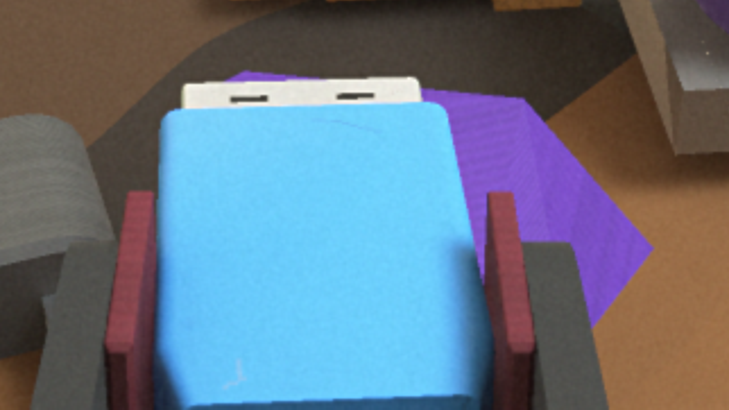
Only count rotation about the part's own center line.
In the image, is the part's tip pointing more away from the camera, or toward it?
Away
